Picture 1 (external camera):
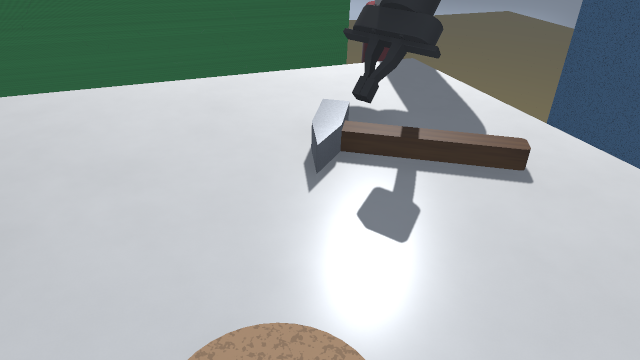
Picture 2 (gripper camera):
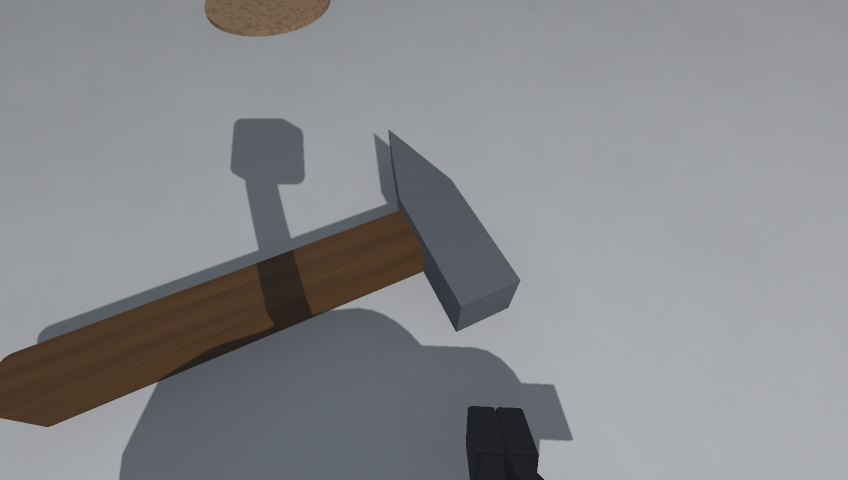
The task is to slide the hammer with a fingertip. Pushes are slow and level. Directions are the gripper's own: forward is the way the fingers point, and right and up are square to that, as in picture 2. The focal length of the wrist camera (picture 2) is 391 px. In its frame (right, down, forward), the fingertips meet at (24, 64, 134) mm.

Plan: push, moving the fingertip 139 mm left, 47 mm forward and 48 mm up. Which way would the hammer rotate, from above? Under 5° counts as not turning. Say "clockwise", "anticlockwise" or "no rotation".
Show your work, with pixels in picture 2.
The push goes from (493, 426) to (171, 246).
In picture 2, it goes mostly left.
The center of mass is at (424, 239).
The push's line passes below the center of mass.
Pushing left, below the center of mass, turns it clockwise.
Answer: clockwise

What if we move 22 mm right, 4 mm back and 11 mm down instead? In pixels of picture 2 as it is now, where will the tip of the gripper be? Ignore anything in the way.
(557, 467)

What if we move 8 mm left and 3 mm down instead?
(471, 432)

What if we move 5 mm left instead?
(478, 426)

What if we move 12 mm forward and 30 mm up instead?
(494, 331)
